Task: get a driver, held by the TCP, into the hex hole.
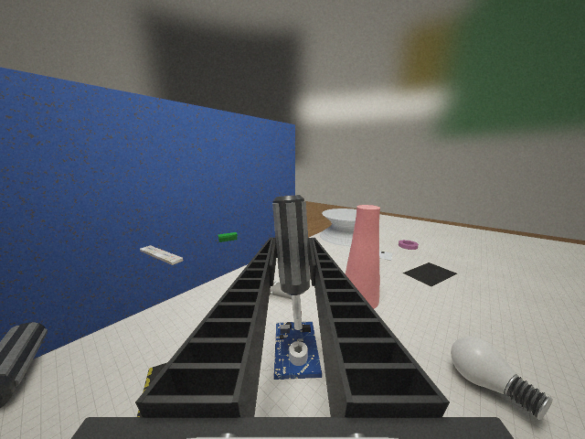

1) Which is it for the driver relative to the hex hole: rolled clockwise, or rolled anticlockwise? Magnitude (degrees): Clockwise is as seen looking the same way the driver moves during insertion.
Can't tell exactly from this view: somewhere between 13 deg clockwise and 21 deg anticlockwise. I'd look again from closer, or from another side.
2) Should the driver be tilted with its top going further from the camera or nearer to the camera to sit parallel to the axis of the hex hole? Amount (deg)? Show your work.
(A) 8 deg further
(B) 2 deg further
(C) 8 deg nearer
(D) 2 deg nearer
If it were straight, the driver would be seen about 47° from end-on
It's seen about 55° from end-on
Its top leans 55 - 47 = 8° further from the camera, so its tip points nearer to the camera
Answer: C
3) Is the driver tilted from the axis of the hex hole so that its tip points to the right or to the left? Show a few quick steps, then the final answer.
Tip at [298, 328]
50 mm back along its center line: [293, 270]
If it were straight, that would be at [298, 273]
The difference has a component of 4.6 px to the left
At about 1.28 px/mm, that's 4.6 / 1.28 = 3.6 mm
Its top leans asin(3.6 / 50) = 4° that way, so its tip points to the right
Answer: right
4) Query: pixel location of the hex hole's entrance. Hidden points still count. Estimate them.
[298, 348]
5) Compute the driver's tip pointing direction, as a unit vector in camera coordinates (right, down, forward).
[0.07, 0.99, 0.13]
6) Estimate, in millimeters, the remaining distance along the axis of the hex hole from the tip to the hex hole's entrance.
20.1 mm
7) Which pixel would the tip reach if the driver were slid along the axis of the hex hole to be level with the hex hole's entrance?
[298, 347]
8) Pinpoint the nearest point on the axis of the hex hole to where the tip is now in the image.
[298, 328]
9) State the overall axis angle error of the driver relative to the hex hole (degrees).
9 deg
